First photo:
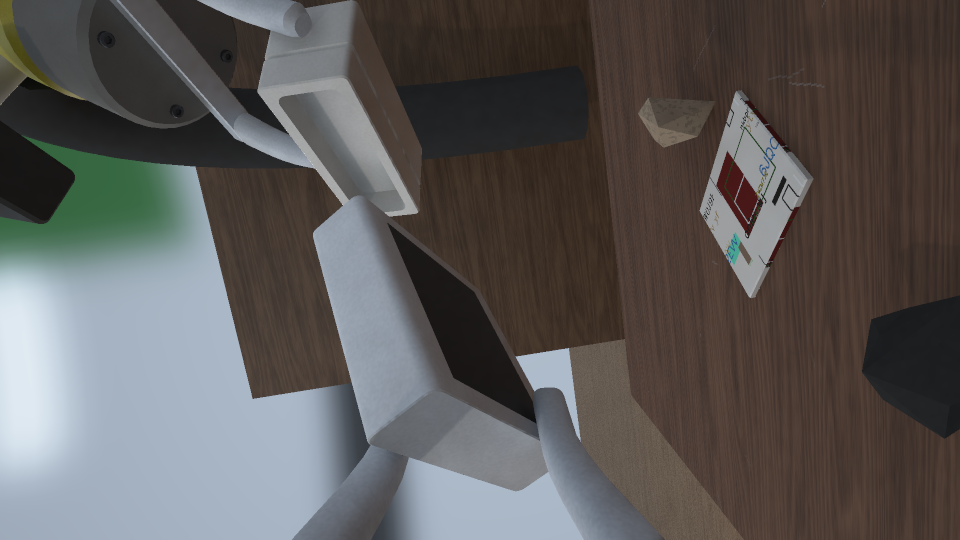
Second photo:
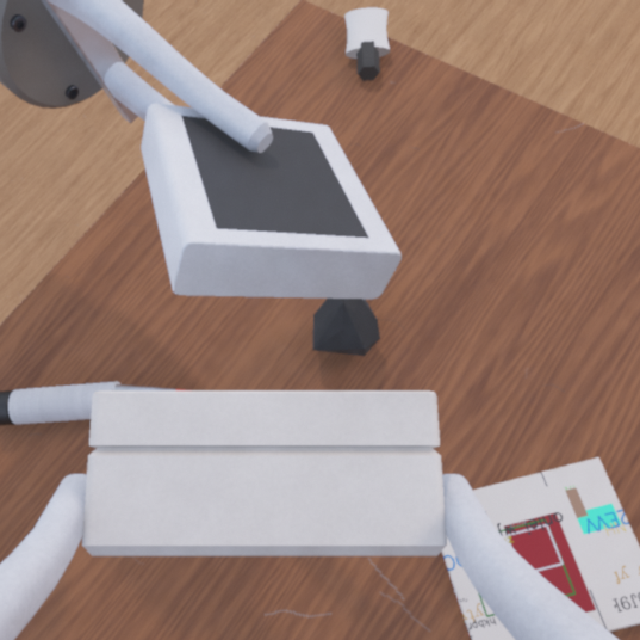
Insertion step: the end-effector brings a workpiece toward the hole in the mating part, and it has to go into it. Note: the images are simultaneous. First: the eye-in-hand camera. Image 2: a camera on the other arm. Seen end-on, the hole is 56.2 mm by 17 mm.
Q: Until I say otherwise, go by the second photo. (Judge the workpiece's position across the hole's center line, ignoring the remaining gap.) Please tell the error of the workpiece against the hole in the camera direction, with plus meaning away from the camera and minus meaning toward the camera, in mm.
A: +16.5 mm

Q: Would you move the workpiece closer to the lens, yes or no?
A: Yes

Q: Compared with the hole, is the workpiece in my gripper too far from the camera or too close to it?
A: It's too far from the camera.

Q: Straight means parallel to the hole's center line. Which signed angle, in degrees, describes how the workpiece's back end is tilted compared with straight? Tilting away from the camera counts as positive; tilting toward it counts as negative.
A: +25°

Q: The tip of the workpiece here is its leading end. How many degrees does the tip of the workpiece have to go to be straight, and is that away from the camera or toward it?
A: 25°, away from the camera

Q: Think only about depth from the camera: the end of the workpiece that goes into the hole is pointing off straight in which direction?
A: Toward the camera

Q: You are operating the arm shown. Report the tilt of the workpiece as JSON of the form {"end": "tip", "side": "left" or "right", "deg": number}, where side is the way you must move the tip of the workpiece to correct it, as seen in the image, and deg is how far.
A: {"end": "tip", "side": "left", "deg": 15}

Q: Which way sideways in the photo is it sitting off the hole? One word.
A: right

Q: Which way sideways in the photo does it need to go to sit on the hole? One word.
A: left
